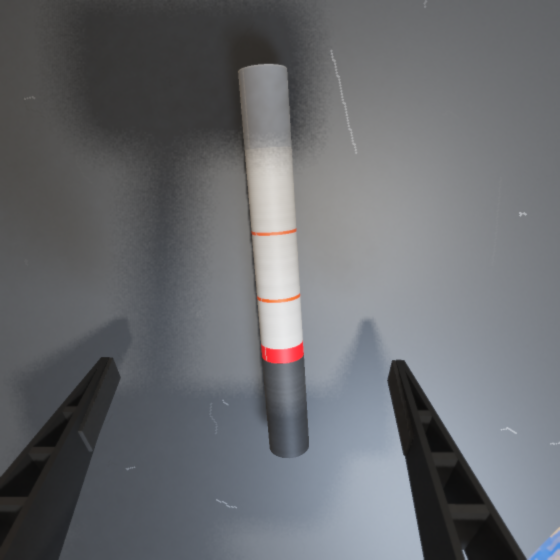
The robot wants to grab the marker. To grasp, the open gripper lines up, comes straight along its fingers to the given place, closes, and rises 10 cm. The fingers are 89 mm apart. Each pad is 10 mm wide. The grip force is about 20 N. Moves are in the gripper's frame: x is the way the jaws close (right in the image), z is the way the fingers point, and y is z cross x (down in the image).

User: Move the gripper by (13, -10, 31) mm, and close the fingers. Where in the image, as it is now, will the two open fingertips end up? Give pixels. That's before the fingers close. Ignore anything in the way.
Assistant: (170, 283) and (413, 285)

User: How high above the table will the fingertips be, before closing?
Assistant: 8 mm

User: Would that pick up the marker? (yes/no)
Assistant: yes
